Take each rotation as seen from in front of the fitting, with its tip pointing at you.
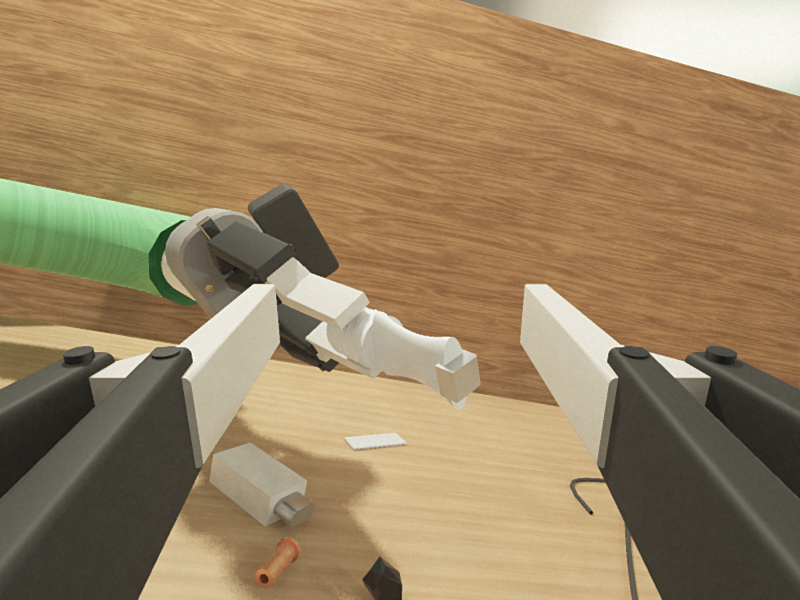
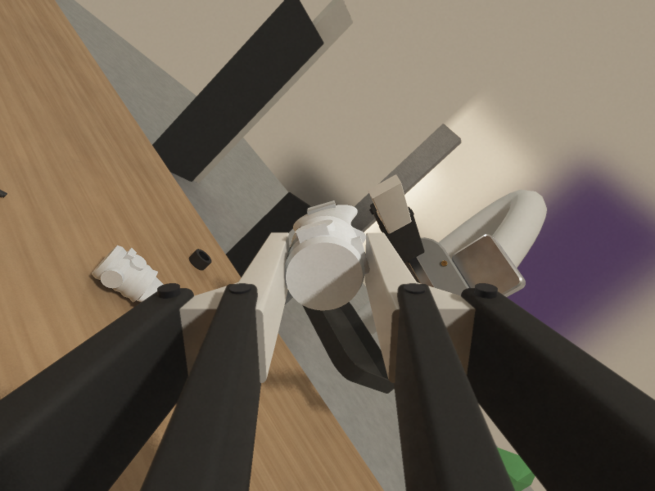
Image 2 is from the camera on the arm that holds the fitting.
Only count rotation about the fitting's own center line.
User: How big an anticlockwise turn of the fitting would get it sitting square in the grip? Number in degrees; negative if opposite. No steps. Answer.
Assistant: 17
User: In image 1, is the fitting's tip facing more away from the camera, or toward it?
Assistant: toward
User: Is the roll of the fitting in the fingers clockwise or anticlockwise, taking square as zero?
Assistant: clockwise
